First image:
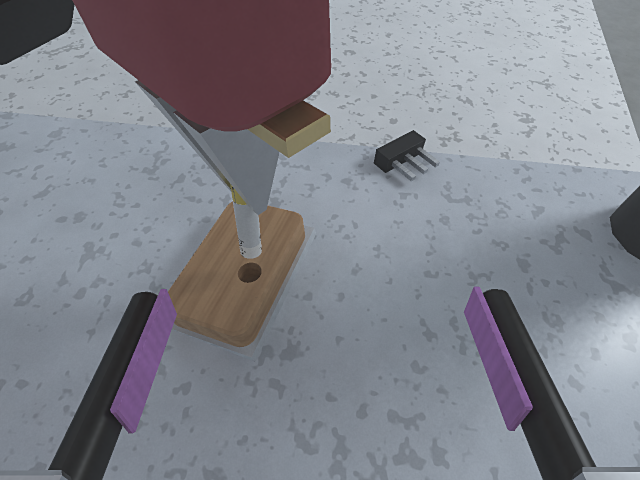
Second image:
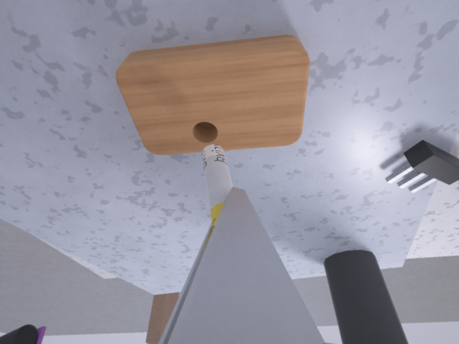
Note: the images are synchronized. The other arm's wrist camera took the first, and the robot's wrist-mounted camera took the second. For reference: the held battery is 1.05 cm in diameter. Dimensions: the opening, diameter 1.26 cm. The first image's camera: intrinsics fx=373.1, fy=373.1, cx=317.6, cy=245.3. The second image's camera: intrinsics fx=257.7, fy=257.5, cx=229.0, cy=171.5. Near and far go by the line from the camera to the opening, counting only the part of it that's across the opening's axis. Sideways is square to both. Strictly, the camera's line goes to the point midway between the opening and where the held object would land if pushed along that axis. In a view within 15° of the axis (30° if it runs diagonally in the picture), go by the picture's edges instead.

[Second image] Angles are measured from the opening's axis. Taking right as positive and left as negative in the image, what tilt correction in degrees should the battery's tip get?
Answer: 11°
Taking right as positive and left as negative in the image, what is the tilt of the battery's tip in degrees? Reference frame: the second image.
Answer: -11°
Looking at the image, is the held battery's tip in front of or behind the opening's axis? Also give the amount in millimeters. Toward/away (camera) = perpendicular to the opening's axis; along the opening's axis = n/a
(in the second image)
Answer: Behind, 1 mm
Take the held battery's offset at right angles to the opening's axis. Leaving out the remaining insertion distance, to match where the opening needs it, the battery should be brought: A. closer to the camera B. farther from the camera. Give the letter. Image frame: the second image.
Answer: A
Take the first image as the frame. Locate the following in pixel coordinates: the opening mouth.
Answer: [249, 272]
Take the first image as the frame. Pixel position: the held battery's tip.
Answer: [251, 251]
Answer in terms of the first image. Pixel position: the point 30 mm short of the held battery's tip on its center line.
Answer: [245, 203]
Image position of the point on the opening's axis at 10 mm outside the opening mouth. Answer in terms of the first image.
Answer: [245, 261]
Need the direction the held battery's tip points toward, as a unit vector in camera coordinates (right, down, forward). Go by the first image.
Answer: [-0.04, 0.72, 0.69]
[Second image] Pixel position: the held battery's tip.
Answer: [212, 152]
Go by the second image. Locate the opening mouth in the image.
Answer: [205, 132]
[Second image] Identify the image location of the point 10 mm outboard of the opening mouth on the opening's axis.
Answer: [203, 145]
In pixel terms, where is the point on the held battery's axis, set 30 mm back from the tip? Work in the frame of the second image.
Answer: [223, 204]
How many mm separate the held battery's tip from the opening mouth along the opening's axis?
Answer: 14 mm
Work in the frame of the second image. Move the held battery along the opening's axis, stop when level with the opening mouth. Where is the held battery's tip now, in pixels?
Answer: [214, 135]
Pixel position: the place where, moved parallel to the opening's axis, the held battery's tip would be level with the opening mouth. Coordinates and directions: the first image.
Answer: [256, 267]
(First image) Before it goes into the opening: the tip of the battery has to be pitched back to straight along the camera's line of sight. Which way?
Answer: Away from the lens
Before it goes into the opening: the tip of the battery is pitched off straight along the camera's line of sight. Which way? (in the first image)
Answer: Toward the lens
